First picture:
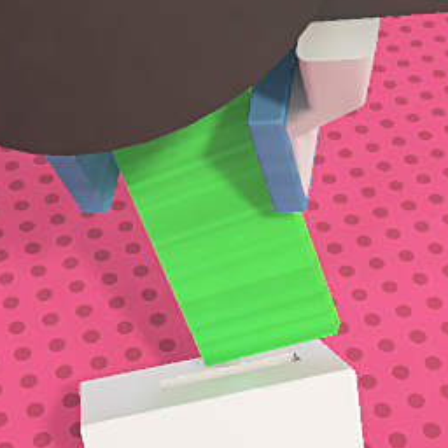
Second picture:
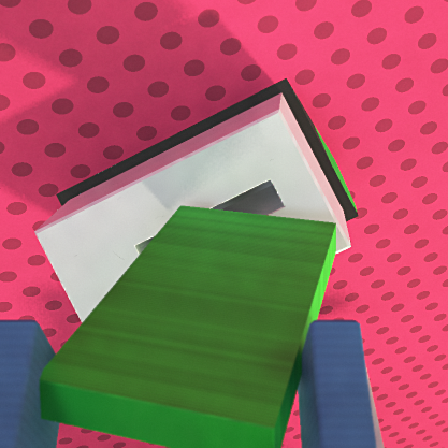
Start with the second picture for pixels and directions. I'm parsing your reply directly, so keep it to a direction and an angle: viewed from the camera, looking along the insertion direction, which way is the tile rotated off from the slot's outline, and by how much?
clockwise 28°
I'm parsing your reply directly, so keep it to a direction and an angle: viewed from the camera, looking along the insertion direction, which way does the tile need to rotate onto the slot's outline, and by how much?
counterclockwise 28°
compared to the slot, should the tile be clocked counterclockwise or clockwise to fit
counterclockwise
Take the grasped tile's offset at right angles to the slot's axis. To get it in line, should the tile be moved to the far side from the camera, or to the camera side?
To the far side from the camera, 5 mm.
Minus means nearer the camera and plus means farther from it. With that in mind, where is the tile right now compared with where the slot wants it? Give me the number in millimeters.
-5 mm
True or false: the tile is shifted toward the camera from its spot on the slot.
True
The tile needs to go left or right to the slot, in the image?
Left
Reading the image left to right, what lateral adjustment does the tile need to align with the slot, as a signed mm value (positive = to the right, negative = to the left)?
-10 mm
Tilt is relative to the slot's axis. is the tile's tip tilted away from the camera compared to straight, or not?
no
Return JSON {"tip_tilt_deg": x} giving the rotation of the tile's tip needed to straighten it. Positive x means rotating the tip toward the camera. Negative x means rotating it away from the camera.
{"tip_tilt_deg": -10}
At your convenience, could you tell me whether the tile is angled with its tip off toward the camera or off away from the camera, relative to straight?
Toward
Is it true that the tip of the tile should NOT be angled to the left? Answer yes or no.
no
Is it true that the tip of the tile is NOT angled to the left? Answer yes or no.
yes
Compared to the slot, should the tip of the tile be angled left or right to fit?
Left.
